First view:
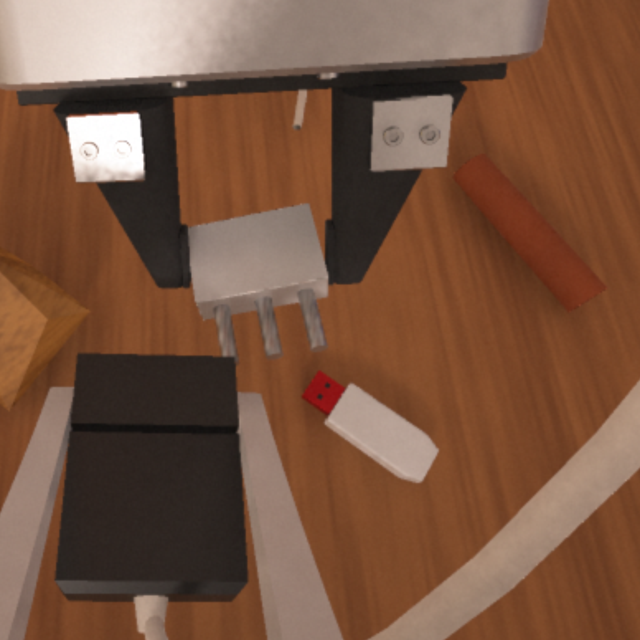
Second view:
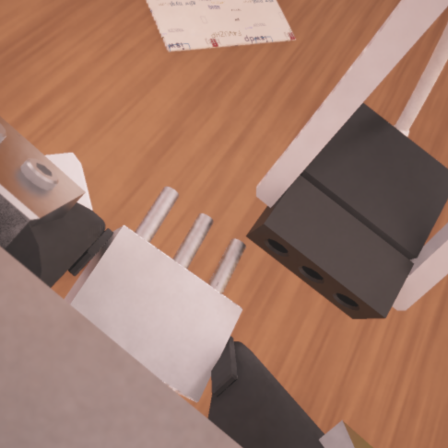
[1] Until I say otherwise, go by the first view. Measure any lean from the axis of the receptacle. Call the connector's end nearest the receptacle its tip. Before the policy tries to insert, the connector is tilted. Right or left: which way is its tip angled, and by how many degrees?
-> Right, 6 degrees
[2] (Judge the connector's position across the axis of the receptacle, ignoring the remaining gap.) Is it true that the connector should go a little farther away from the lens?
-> No
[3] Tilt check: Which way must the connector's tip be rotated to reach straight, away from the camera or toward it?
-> The tip must be rotated 6° toward the camera.
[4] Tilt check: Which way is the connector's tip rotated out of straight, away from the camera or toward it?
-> The tip is rotated 6° away from the camera.
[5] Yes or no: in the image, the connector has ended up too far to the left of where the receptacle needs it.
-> No
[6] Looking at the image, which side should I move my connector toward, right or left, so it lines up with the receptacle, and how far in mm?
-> Left, 31 mm
